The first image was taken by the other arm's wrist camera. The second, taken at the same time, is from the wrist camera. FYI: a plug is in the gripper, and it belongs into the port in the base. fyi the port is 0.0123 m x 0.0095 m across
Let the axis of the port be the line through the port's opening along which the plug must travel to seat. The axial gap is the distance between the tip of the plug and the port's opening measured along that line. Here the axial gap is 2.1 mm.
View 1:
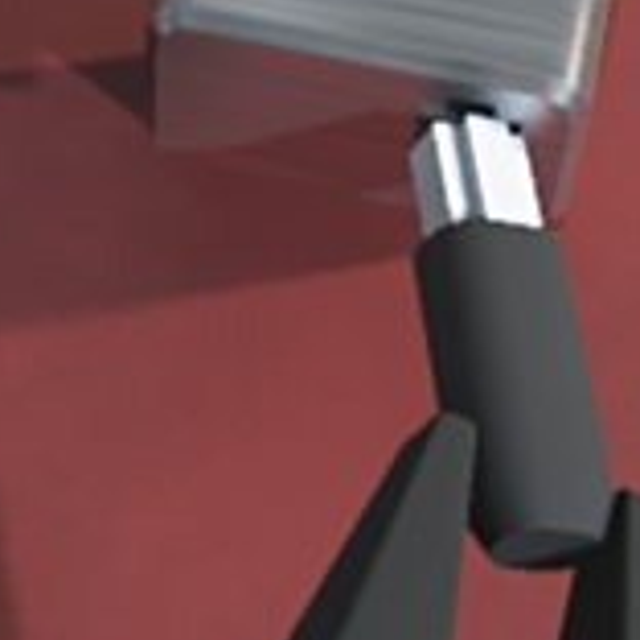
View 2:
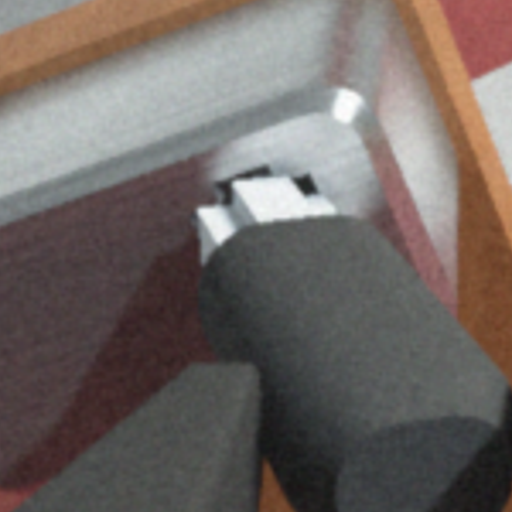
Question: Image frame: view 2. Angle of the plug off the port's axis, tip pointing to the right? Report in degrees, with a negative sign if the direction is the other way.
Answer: -15
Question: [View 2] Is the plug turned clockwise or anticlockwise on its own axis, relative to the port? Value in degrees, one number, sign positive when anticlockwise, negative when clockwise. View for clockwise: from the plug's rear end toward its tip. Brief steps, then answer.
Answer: Across its tip, its midline runs from x=200, y=242 to x=323, y=228
Matched to the port, that would run from x=206, y=263 to x=318, y=208
So it's rolled about 21° clockwise
=> -21
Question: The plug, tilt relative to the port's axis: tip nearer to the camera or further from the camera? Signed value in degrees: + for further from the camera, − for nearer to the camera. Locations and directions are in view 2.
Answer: +10
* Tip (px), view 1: x=465, y=144
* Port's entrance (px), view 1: x=467, y=131
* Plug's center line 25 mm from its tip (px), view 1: x=500, y=324
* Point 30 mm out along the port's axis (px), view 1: x=424, y=338
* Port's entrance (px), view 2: x=264, y=227
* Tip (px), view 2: x=262, y=235
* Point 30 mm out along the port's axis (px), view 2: x=227, y=385
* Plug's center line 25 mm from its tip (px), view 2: x=326, y=331
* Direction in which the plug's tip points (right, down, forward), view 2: [-0.30, -0.36, 0.88]
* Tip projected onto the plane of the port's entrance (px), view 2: x=264, y=226
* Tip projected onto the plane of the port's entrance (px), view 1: x=468, y=130
